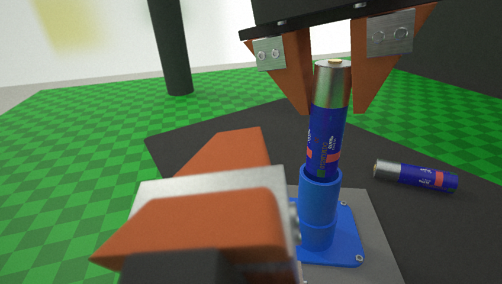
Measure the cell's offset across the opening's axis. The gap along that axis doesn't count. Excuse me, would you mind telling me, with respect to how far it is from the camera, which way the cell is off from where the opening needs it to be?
Too far from the camera
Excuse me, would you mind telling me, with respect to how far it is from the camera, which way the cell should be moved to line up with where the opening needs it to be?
Nearer the camera
